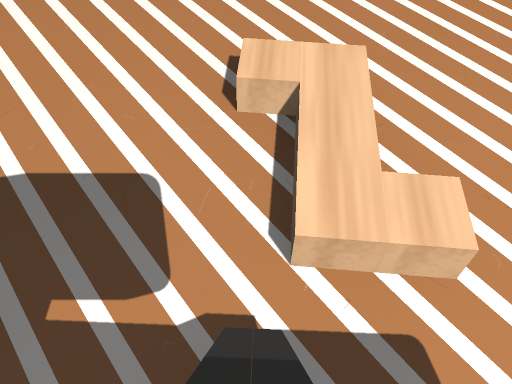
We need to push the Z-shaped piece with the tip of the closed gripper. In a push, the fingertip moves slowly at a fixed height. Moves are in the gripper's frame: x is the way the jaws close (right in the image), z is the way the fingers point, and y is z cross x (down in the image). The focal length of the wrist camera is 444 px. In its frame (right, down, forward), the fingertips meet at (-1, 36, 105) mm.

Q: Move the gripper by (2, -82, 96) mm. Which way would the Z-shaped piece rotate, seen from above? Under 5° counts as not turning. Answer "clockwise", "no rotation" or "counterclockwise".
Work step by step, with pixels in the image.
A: The push goes from (252, 345) to (268, 42).
In the image, it goes mostly up.
The center of mass is at (333, 139). Projected to the push's height, it's at (334, 134).
The push's line passes left of the center of mass.
Pushing up, left of the center of mass, turns it clockwise.
Answer: clockwise

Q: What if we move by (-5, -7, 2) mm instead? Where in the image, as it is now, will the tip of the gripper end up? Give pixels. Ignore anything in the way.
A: (234, 313)
